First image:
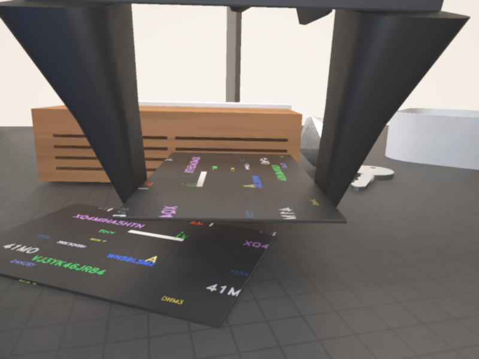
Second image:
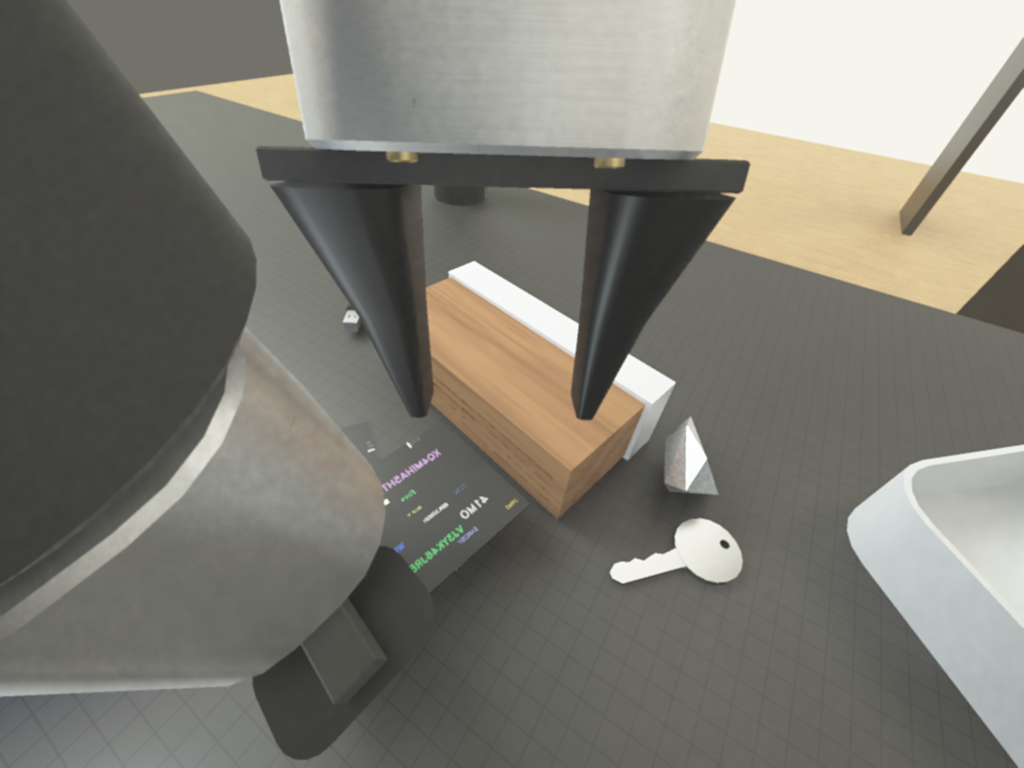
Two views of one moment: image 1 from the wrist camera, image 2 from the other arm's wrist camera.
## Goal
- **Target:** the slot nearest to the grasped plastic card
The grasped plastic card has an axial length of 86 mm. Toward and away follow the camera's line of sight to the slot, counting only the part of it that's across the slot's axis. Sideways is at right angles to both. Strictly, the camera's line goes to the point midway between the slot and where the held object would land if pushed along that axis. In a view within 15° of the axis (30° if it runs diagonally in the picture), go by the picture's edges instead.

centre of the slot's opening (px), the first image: (231, 150)
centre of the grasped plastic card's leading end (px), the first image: (231, 154)
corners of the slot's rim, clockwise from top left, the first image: (176, 147), (285, 149), (285, 152), (176, 150)
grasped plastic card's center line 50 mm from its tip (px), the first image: (231, 181)
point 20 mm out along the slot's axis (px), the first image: (231, 157)
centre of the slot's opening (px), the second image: (503, 444)
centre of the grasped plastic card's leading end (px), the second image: (483, 459)
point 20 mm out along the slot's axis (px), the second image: (466, 471)
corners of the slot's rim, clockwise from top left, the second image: (463, 408), (550, 484), (549, 486), (463, 410)
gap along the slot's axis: 11 mm
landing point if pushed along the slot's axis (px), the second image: (503, 444)
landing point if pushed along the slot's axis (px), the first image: (231, 150)
